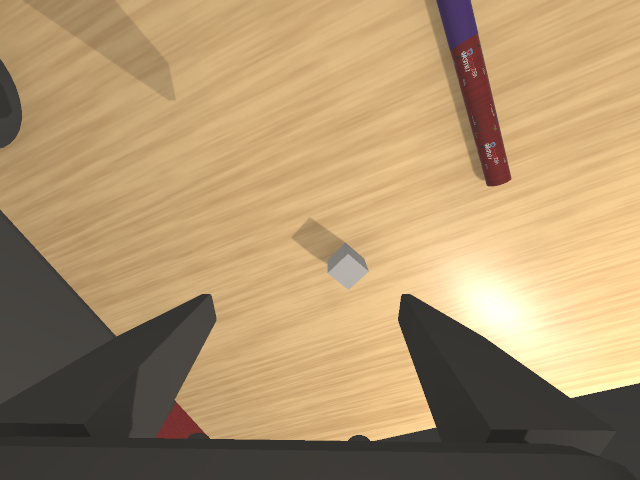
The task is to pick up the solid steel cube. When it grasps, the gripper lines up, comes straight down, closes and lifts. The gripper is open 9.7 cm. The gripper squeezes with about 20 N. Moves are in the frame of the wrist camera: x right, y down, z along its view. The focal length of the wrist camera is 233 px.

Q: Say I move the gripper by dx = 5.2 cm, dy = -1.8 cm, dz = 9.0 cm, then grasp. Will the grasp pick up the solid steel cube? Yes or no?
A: Yes

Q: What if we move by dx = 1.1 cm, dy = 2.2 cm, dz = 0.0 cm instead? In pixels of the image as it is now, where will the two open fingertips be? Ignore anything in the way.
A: [234, 349] and [420, 350]

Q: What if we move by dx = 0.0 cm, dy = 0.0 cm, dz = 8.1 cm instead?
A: [256, 280] and [367, 279]

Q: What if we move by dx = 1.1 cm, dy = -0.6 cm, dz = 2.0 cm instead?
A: [246, 288] and [406, 288]

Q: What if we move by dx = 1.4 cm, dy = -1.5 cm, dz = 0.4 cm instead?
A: [243, 277] and [424, 277]

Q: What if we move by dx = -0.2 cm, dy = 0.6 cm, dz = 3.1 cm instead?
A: [232, 302] and [380, 303]

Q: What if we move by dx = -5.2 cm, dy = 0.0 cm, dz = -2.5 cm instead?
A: [64, 323] and [294, 324]

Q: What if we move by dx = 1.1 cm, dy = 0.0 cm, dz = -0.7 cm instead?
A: [229, 310] and [426, 311]
